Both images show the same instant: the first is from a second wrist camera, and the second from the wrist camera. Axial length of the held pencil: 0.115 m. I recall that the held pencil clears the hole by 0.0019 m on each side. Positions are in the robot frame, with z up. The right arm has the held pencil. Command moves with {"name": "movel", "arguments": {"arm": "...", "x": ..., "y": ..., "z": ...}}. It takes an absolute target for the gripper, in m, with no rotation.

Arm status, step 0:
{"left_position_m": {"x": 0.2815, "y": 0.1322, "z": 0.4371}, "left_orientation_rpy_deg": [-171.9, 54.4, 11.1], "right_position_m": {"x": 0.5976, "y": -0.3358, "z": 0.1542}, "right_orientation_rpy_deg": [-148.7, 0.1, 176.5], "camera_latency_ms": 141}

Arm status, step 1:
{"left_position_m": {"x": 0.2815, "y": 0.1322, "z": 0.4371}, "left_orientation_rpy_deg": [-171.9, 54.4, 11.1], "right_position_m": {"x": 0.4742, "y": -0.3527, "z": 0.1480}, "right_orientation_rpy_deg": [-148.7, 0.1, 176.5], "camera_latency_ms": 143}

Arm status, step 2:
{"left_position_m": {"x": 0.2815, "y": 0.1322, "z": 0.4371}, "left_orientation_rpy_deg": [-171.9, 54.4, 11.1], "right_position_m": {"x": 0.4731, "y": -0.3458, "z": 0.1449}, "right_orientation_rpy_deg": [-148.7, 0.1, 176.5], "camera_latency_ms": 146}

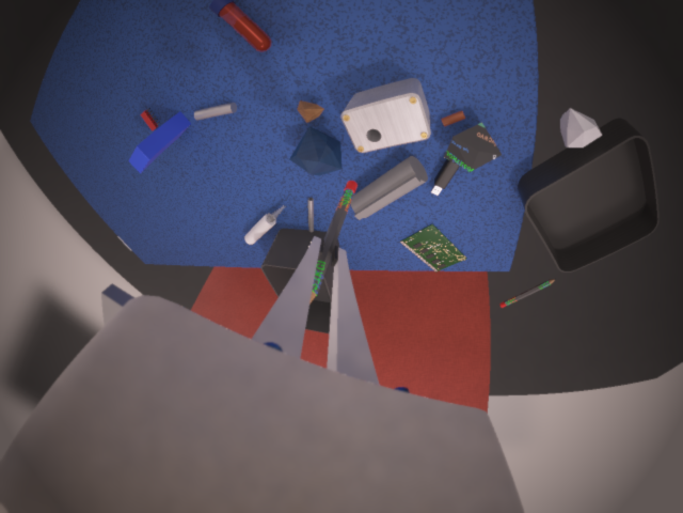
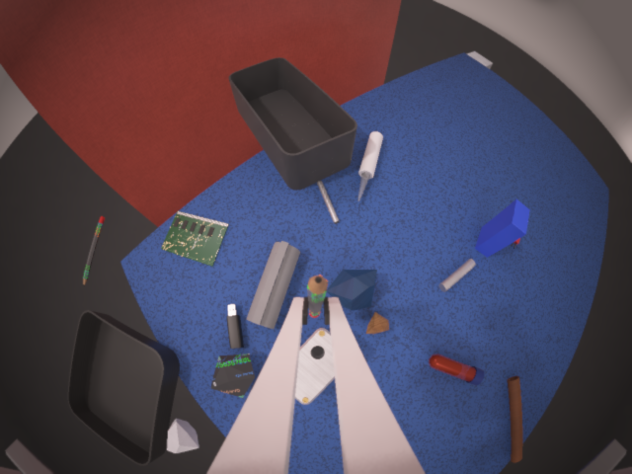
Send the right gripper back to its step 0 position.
{"name": "movel", "arguments": {"arm": "right", "x": 0.5976, "y": -0.3358, "z": 0.1542}}
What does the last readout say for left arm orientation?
[-171.9, 54.4, 11.1]
